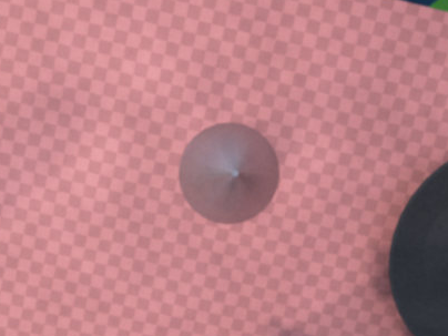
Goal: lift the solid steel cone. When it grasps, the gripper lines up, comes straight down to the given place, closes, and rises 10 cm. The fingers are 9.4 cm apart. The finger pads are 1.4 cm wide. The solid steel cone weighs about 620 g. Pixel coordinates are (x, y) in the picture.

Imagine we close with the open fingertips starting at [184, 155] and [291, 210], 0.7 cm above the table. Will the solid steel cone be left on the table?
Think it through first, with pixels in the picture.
Way in: clear.
The fingers overlap it by 3.8 cm from their tips.
They meet a corner or a slope.
That's too steep for friction to hold.
Answer: Yes
